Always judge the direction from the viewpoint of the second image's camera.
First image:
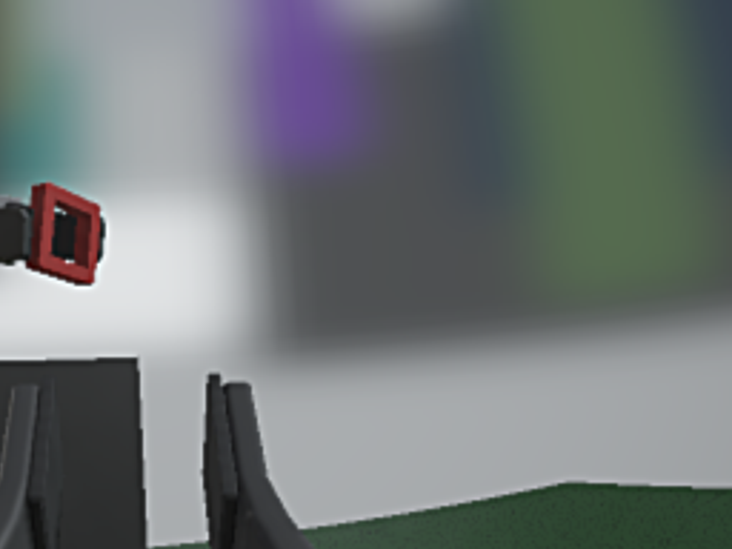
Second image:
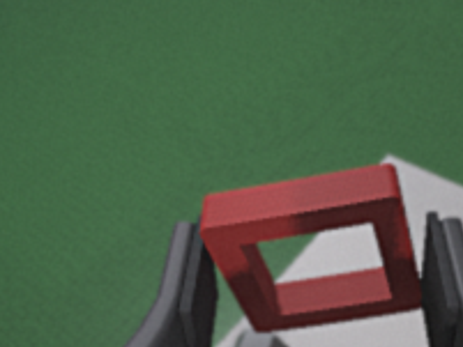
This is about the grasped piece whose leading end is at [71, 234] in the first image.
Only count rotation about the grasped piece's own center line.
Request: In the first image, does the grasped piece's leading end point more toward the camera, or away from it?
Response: Toward

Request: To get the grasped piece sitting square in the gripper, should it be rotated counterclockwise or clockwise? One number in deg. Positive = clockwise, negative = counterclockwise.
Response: 12

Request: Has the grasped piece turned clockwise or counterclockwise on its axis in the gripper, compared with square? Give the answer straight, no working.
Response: Counterclockwise
